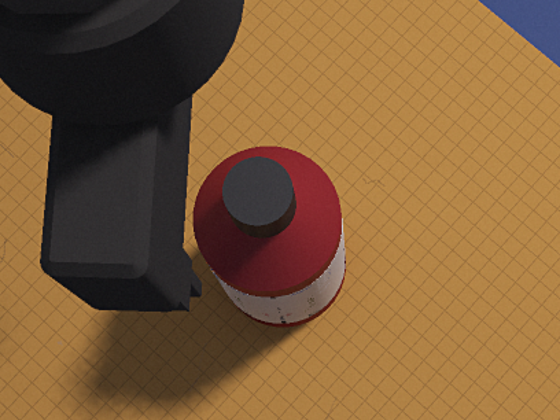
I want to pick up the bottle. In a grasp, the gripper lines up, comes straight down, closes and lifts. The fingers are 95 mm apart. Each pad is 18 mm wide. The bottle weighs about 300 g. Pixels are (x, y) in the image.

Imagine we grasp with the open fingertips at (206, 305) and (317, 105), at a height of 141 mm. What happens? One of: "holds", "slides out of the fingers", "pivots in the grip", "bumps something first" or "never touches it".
holds
